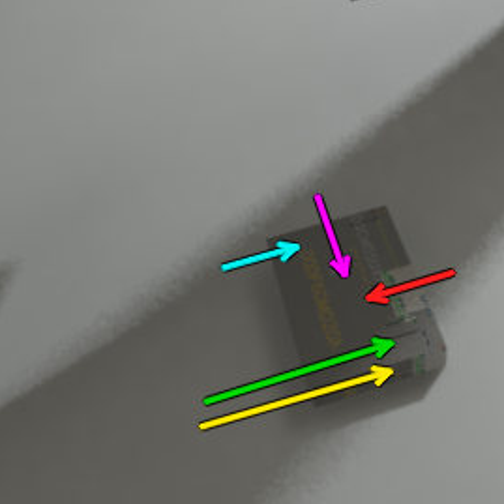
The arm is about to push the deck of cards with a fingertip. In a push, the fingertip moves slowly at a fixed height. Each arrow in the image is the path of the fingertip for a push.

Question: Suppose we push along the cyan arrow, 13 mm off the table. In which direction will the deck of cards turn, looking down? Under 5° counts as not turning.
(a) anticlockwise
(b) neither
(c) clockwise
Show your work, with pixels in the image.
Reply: The push goes from [224, 267] to [295, 247].
In the image, it goes mostly right.
The center of mass is at [352, 299]. Projected to the push's height, it's at [351, 294].
The push's line passes above the center of mass.
Pushing right, above the center of mass, turns it clockwise.
Answer: c
